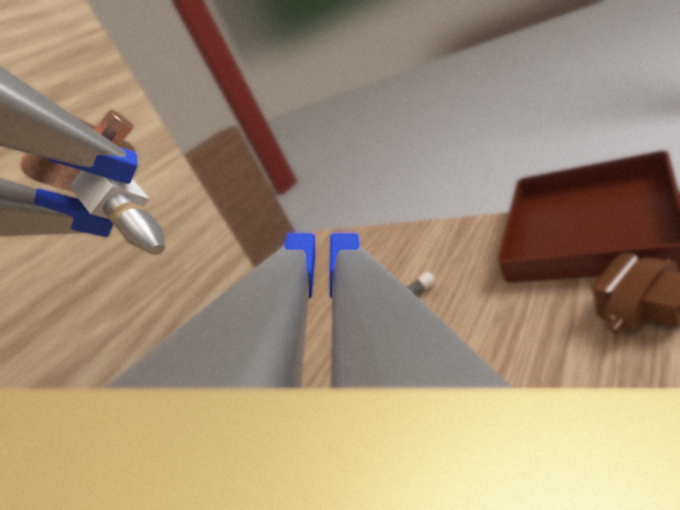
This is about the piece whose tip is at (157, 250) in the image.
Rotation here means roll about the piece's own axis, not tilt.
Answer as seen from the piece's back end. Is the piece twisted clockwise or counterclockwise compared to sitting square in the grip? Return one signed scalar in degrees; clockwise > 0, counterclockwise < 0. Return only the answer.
-19.2
